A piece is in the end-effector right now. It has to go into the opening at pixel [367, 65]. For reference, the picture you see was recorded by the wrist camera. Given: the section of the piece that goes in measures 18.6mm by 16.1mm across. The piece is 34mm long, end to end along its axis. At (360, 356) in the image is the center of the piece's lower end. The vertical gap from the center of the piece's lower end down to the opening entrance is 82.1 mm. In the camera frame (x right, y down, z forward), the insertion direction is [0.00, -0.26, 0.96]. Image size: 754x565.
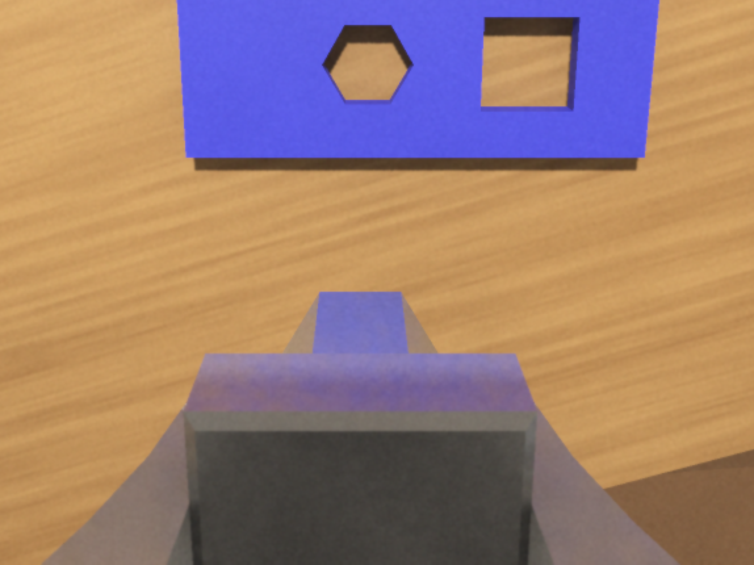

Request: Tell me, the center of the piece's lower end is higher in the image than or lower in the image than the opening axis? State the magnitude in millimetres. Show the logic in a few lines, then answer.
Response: Tip at (360, 356), opening at (367, 65)
Gap along the axis ≈ 82.1 mm
Pushed straight in, it lands at (360, 172)
Its miss has a component of 107.4 px toward the bottom of the picture
Scale that way ≈ 4.71 px/mm
Offset = 107.4 / 4.71 = 22.8 mm
Answer: lower, 22.8 mm
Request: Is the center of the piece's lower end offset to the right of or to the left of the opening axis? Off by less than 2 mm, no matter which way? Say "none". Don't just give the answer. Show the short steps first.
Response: Tip at (360, 356), opening at (367, 65)
Gap along the axis ≈ 82.1 mm
Pushed straight in, it lands at (360, 172)
Its miss has a component of 7.4 px to the left
Scale that way ≈ 4.79 px/mm
Offset = 7.4 / 4.79 = 1.5 mm
Answer: none
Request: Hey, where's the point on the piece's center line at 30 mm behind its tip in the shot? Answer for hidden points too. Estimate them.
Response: (360, 530)
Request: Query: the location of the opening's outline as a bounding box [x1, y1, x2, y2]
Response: [324, 24, 411, 104]
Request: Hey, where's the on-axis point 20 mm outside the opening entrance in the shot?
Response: (368, 79)
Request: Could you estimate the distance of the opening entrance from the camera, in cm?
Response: 17.1 cm
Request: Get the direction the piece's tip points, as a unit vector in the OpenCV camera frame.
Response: [0.00, -0.26, 0.96]
